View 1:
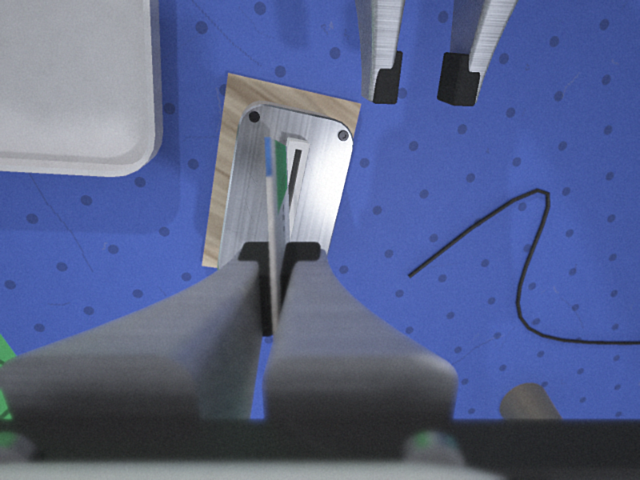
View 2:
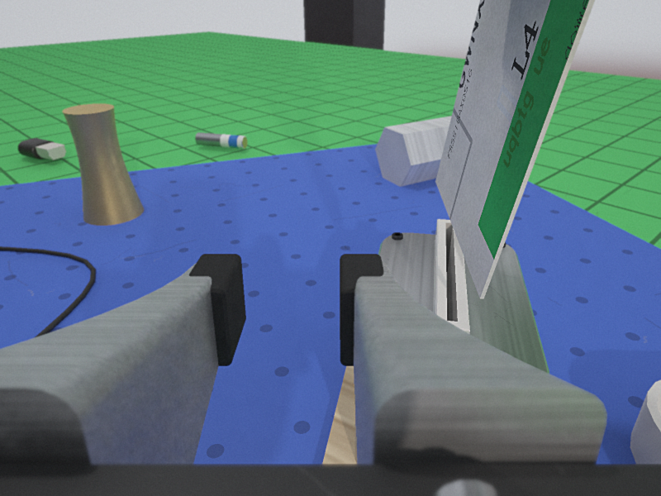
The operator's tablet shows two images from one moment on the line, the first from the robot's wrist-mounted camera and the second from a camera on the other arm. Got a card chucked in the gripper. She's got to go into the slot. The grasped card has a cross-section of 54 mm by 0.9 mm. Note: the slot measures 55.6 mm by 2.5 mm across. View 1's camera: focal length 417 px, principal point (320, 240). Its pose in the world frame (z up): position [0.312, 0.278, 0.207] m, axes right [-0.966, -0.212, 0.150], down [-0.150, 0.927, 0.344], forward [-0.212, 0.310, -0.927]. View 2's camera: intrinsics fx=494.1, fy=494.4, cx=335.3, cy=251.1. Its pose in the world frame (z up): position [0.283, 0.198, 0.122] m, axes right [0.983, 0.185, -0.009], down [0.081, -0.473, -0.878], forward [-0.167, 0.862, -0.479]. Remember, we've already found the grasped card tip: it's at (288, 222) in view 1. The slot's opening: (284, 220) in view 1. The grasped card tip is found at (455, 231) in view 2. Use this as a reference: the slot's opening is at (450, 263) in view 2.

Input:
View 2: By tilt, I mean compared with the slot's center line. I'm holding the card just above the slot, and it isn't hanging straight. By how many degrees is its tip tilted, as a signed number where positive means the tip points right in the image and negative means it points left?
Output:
-8°
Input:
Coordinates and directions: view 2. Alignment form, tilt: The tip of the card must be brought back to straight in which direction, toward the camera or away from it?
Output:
The tip must be brought back 7° toward the camera.
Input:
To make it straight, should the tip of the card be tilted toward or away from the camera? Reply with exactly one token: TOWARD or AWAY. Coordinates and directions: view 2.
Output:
TOWARD
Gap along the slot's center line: 11.7 mm
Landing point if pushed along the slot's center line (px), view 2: (451, 268)
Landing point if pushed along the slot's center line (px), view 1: (285, 213)
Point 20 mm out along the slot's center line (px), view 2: (458, 199)
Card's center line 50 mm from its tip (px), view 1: (283, 255)
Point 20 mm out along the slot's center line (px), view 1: (289, 237)
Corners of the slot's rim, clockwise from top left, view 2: (445, 222), (453, 223), (457, 321), (447, 320)
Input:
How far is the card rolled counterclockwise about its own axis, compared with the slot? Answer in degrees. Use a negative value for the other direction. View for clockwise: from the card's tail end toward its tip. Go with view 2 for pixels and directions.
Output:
13
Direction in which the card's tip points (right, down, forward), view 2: [-0.09, 0.79, 0.60]
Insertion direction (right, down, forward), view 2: [0.01, 0.88, 0.48]
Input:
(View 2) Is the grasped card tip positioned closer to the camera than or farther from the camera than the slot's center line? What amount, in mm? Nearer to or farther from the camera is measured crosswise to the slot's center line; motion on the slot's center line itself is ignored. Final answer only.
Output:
Closer, 2.7 mm
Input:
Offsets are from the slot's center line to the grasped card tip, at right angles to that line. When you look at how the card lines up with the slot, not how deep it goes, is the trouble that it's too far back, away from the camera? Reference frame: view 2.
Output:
No
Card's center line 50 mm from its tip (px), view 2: (512, 36)
